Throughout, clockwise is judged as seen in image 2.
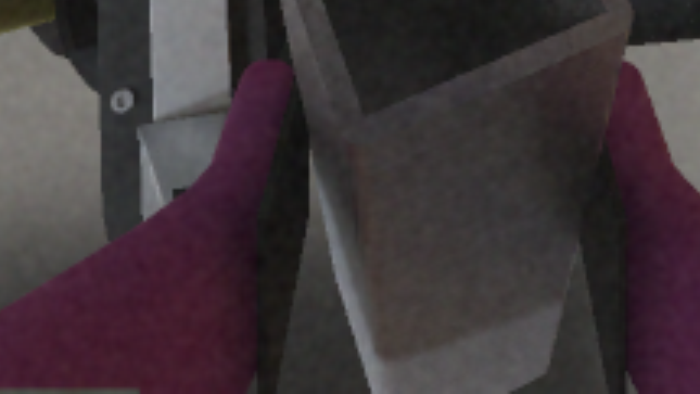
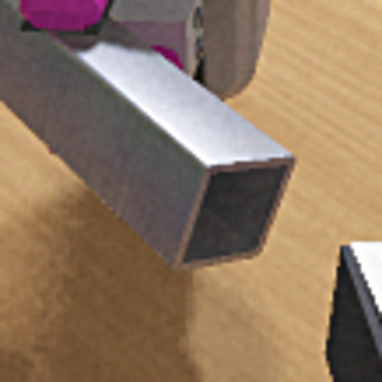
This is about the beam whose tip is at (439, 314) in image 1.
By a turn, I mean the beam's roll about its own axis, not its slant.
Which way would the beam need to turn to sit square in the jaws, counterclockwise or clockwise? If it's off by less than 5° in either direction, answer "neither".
counterclockwise
